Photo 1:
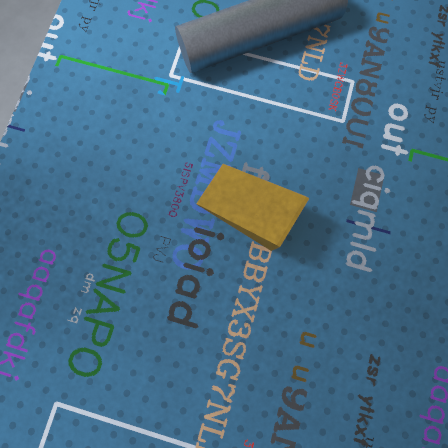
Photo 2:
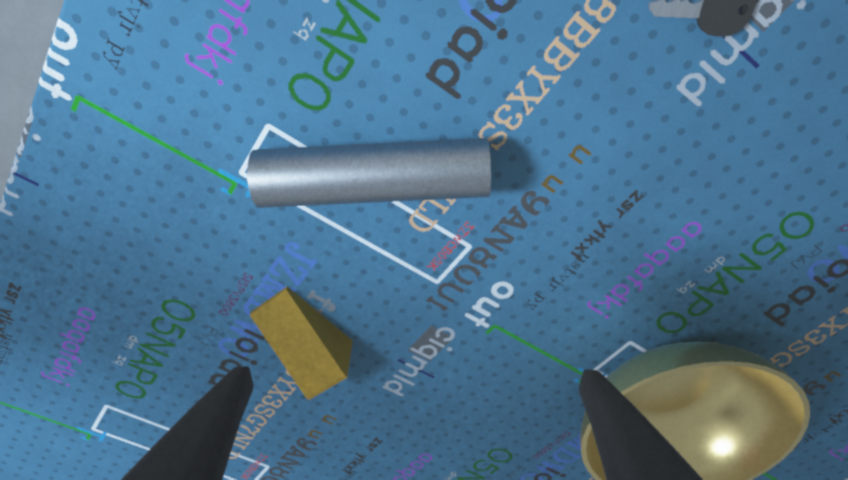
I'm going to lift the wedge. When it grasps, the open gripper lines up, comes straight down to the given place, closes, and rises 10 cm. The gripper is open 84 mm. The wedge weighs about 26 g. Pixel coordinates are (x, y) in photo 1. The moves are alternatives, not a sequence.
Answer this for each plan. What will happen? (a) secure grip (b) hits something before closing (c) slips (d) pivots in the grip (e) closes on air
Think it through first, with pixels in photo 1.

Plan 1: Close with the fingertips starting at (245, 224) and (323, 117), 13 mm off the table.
Way in: a finger hits the wedge at (250, 226).
Answer: b

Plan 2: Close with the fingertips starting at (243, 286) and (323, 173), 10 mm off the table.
Way in: clear.
The fingers overlap it by 20 mm from their tips.
Width at the pads: 30 mm
Once gripped, the pads press on it head-on.
Weight: about 26 g
Center of mass: (258, 210), 19 mm horizontally from the middle of where it's gripped
The pads can hold that.
Answer: a
